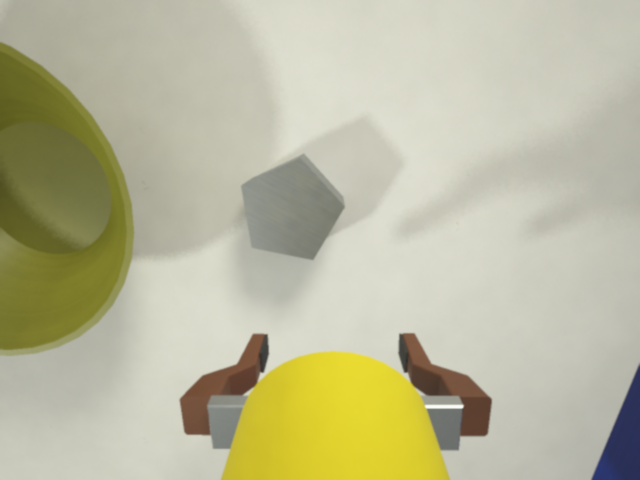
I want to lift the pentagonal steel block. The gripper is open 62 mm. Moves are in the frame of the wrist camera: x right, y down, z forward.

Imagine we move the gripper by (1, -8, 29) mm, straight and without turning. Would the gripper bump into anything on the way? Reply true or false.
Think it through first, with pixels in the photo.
Path of the gripper's tip: (333, 343) to (332, 314)
Height above the table: 63 mm to 33 mm
Nothing is in the way.
Answer: false
